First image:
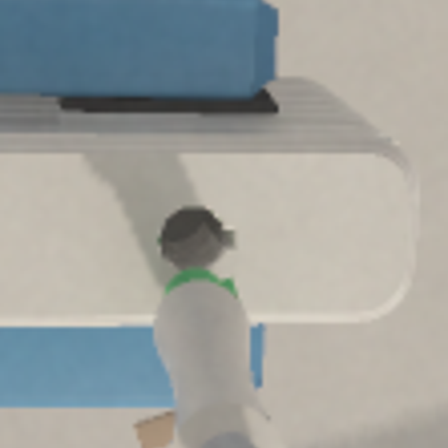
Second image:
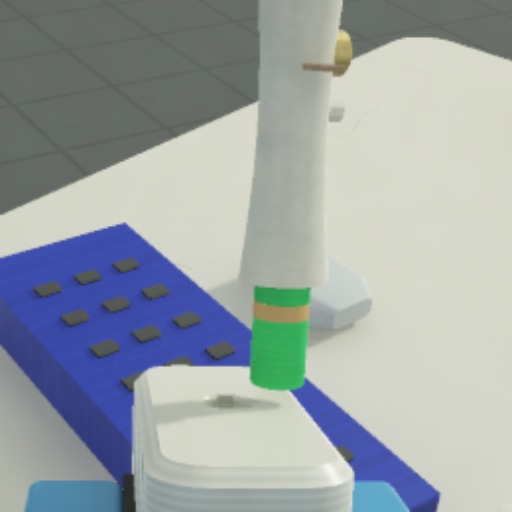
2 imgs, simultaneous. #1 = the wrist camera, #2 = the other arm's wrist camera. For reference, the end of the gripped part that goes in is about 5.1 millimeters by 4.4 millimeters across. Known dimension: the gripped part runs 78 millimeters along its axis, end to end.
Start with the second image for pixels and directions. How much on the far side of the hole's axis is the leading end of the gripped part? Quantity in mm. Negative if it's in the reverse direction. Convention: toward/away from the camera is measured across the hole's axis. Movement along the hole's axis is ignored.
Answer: 1

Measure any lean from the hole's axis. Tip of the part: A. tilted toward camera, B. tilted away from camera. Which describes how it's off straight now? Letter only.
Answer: B

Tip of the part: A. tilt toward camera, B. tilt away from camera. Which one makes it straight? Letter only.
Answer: A

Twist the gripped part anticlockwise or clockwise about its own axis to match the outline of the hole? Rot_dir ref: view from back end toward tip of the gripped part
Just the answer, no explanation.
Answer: clockwise

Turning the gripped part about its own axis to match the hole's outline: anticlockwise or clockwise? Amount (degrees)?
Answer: clockwise, 22 degrees
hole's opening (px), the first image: (193, 239)
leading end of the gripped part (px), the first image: (195, 297)
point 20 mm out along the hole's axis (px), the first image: (244, 318)
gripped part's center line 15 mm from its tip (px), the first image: (208, 361)
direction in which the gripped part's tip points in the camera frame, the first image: [-0.09, -0.26, 0.96]
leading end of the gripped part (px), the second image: (276, 382)
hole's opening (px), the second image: (228, 401)
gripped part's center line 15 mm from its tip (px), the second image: (288, 197)
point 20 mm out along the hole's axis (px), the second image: (237, 150)
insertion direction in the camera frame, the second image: [-0.03, 0.98, 0.17]
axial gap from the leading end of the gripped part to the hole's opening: 2 mm
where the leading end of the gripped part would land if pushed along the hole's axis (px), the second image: (275, 402)
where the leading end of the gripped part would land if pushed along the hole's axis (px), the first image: (191, 291)
